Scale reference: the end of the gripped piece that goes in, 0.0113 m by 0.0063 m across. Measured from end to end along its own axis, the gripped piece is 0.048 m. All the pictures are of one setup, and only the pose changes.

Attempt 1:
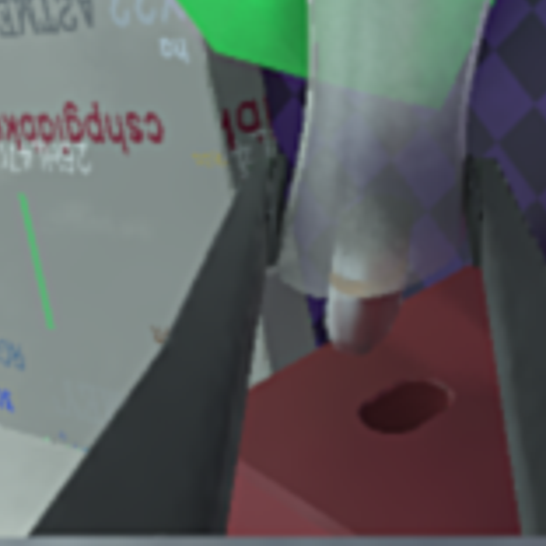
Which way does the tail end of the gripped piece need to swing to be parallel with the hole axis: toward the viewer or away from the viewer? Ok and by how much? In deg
0°

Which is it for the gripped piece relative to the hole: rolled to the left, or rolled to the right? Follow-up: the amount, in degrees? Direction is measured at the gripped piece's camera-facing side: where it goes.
13° right

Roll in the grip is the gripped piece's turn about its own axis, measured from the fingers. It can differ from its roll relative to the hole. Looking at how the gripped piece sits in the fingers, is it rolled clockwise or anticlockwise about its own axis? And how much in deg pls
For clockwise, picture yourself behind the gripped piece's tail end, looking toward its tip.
29° clockwise
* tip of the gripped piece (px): (361, 337)
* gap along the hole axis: 7.4 mm

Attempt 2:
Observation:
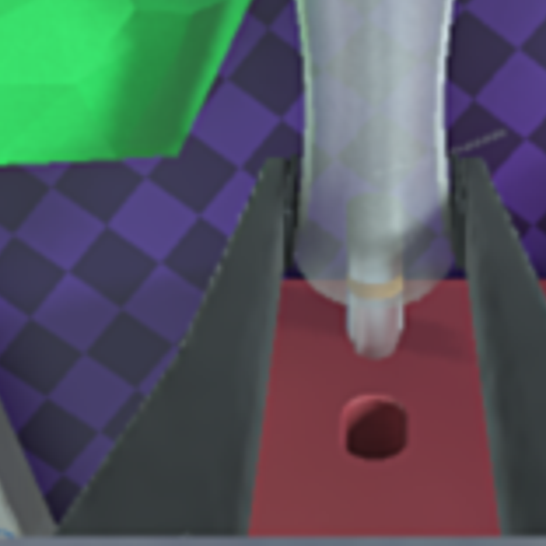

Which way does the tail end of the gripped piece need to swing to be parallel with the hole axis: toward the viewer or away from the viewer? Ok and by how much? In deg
0°

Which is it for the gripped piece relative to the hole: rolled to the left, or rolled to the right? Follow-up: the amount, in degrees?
0°

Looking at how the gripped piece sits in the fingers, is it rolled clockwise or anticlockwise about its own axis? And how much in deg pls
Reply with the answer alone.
0°
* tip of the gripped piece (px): (374, 338)
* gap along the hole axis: 11.8 mm

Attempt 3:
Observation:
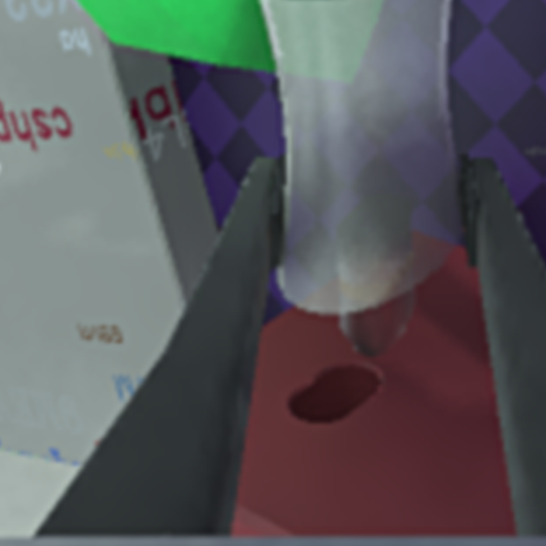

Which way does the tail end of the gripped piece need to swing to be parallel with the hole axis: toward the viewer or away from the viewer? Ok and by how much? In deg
1° away

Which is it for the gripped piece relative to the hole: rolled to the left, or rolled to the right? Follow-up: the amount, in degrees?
11° right

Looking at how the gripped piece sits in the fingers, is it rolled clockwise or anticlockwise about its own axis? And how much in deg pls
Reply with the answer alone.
26° clockwise
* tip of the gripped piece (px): (379, 336)
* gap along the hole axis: 3.0 mm

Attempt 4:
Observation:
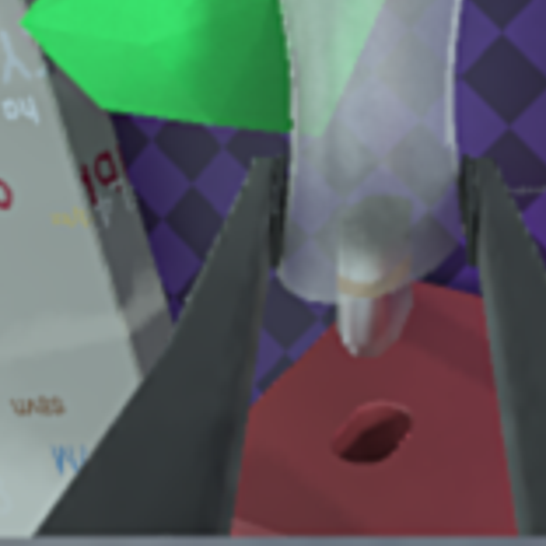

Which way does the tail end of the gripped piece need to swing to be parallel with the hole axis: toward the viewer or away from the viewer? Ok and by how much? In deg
0°

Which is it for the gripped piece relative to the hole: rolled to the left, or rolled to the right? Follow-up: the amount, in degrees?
0°

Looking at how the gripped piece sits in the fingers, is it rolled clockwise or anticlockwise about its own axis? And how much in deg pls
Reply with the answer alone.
26° clockwise
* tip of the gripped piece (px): (374, 338)
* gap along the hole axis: 12.2 mm

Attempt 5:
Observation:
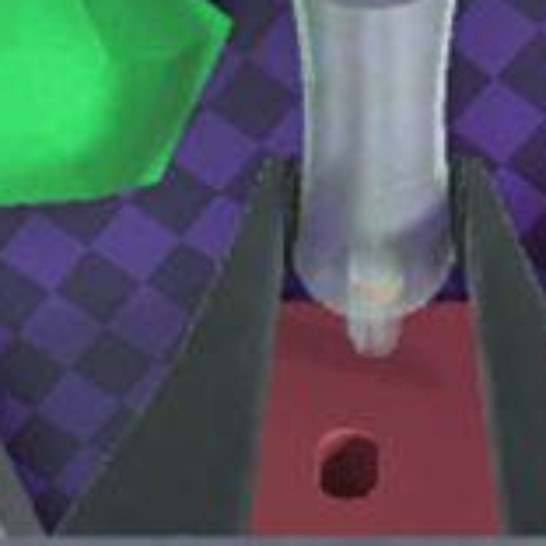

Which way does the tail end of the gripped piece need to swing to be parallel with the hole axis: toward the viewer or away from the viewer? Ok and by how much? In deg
2° away

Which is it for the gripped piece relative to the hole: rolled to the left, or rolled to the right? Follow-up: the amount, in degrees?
1° left

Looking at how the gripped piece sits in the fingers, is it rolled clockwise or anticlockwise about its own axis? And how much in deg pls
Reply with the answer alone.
1° clockwise
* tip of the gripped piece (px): (374, 335)
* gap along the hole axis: 18.0 mm

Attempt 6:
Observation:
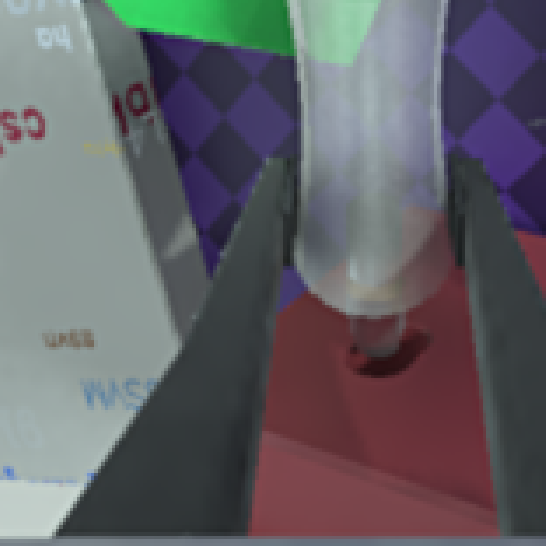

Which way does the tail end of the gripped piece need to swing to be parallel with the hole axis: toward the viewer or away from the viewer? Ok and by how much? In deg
3° away

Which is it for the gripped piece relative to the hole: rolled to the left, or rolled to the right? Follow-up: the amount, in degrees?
29° right

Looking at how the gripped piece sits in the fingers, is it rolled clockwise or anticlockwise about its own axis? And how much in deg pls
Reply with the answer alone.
0°
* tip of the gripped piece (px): (377, 336)
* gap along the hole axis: 1.0 mm

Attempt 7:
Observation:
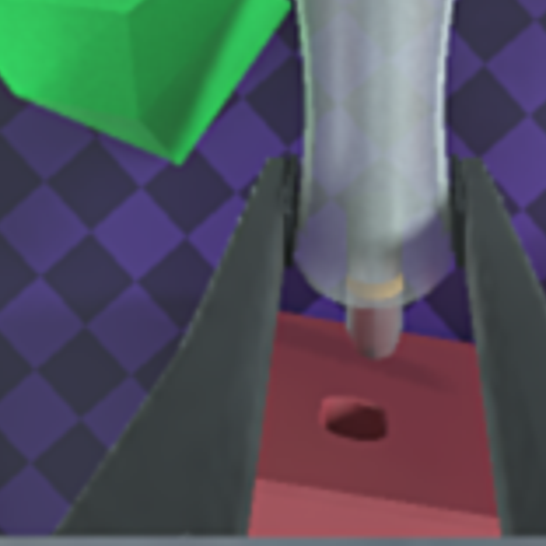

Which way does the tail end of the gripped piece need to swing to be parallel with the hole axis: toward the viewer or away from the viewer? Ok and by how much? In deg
14° away

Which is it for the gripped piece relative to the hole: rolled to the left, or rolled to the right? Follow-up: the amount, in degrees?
0°

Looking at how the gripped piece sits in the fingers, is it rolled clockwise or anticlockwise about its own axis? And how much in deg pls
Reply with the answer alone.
0°
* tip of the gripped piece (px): (374, 338)
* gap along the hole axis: 9.0 mm

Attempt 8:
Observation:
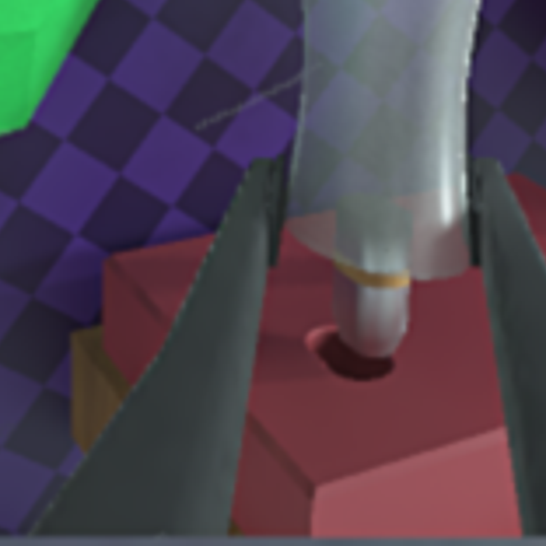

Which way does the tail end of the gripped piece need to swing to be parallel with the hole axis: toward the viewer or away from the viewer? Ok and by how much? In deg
7° toward

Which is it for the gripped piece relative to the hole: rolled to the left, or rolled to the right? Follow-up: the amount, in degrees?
4° left

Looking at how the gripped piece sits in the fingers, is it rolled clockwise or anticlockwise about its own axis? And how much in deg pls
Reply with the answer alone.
28° anticlockwise
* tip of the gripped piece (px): (366, 342)
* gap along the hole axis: 2.1 mm
